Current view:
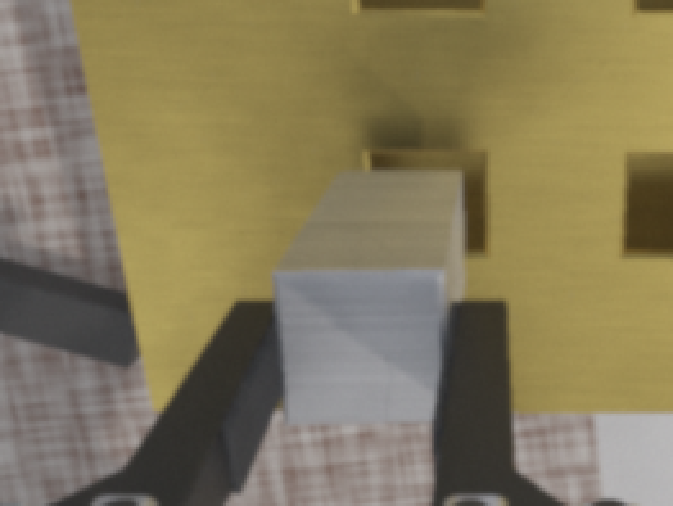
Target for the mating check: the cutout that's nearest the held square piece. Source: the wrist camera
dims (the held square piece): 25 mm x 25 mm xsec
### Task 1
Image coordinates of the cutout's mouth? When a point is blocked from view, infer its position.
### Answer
[428, 205]
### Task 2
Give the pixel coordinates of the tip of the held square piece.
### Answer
[403, 227]
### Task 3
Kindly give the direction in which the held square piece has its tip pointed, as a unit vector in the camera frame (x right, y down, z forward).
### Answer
[-0.03, -0.24, 0.97]
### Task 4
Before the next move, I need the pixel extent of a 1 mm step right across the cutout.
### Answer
4.5
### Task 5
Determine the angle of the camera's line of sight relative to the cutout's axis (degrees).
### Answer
28°
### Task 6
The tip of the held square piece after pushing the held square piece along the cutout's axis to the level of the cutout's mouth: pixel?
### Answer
[411, 197]
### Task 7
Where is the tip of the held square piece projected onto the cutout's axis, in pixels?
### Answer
[420, 236]
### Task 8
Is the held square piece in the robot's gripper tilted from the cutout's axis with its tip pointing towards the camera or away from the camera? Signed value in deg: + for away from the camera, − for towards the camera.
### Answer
10
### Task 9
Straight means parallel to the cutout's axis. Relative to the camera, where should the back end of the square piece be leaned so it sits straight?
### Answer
Away from the camera
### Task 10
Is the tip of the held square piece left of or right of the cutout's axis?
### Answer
left
